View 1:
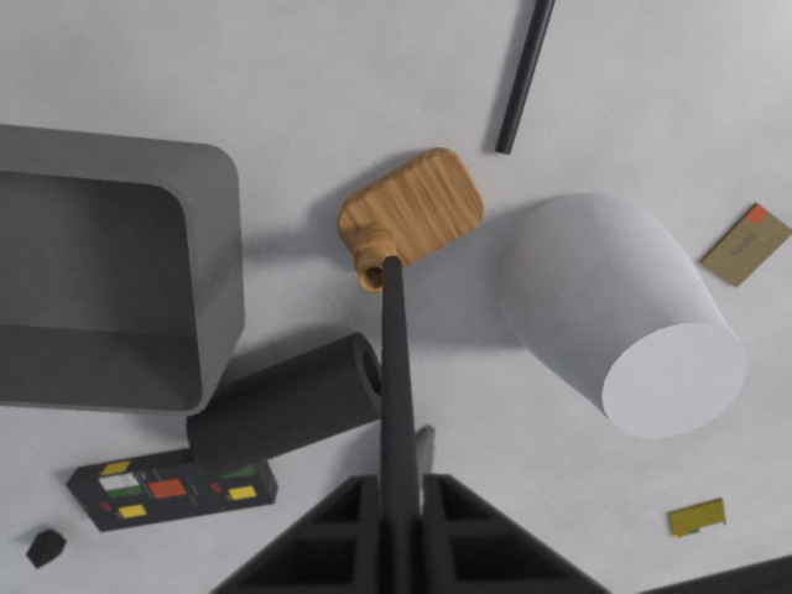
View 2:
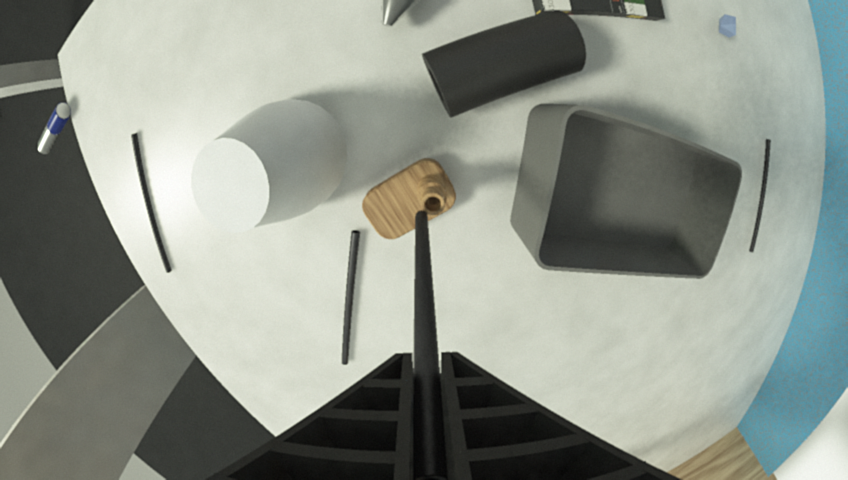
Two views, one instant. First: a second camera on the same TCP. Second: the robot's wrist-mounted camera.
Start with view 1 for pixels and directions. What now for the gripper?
Move the gripped tube 5.9 mm to the left and 5.7 mm away from the viewer. Then slide it straight in.
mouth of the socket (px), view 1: (375, 278)
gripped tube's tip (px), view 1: (392, 264)
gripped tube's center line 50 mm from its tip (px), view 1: (394, 341)
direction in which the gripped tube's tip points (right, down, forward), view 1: [-0.02, -0.43, 0.90]
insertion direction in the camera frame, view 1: [-0.03, -0.46, 0.89]
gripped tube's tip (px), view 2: (421, 216)
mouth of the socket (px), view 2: (433, 204)
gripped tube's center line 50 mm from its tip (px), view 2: (423, 266)
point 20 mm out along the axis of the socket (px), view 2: (434, 218)
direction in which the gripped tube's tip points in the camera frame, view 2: [-0.02, -0.43, 0.90]
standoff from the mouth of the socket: 1.2 mm
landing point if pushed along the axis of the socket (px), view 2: (421, 215)
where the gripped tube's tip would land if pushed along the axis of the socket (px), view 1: (392, 262)
